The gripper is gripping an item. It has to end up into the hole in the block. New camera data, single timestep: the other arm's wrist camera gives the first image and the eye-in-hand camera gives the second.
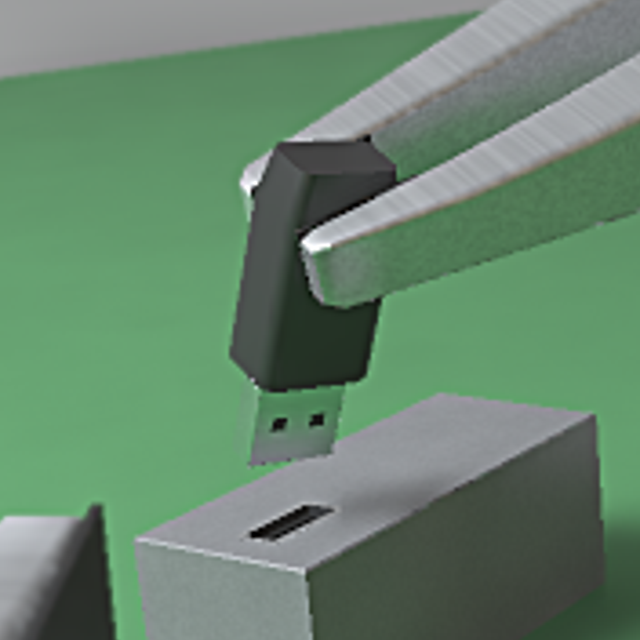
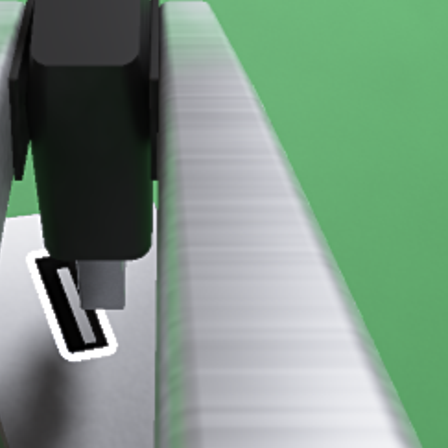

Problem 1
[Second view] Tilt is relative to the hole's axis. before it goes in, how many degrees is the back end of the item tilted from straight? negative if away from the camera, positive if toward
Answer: +13°
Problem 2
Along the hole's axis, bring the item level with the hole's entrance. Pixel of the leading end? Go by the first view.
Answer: (289, 519)
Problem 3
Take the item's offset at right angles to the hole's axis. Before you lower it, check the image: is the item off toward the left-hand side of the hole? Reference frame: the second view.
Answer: No
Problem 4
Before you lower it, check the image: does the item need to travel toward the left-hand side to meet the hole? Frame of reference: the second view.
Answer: Yes
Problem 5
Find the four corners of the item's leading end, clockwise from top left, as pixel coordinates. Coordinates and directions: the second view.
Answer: (85, 210), (127, 210), (124, 311), (80, 311)
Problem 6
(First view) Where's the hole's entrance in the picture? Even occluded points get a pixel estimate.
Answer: (291, 522)
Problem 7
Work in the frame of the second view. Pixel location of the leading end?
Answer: (104, 259)
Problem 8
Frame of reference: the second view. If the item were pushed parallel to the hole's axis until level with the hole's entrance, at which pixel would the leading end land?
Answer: (81, 307)
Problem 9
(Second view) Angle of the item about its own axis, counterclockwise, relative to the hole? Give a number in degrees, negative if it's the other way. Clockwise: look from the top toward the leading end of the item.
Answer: -22
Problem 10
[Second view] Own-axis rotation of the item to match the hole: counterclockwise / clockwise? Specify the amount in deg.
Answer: counterclockwise, 22°
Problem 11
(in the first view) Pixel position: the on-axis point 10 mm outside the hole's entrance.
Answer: (282, 446)
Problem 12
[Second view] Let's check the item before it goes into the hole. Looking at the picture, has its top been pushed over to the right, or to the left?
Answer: Left
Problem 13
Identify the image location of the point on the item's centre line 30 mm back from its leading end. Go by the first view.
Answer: (322, 234)
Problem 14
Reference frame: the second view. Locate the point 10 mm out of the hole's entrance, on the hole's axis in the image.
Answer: (96, 246)
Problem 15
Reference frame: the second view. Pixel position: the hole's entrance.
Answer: (70, 301)
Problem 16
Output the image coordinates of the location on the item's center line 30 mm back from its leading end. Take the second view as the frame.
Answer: (92, 80)
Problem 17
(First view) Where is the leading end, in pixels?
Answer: (282, 452)
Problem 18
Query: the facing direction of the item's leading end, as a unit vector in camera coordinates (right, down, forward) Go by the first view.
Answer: [-0.23, 0.83, 0.51]
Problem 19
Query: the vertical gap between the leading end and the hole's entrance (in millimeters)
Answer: 8.8 mm
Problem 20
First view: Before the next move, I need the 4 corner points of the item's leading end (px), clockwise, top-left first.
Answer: (230, 449), (315, 437), (333, 455), (247, 468)
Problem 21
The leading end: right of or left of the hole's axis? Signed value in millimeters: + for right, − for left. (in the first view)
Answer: -0.1
